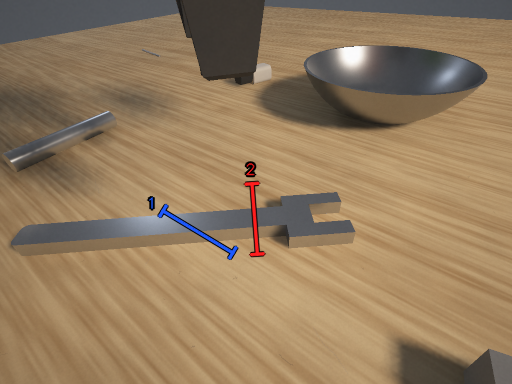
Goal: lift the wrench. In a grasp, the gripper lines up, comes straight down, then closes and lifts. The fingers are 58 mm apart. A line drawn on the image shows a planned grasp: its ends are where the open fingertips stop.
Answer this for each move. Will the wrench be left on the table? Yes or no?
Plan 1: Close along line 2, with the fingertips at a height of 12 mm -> Yes
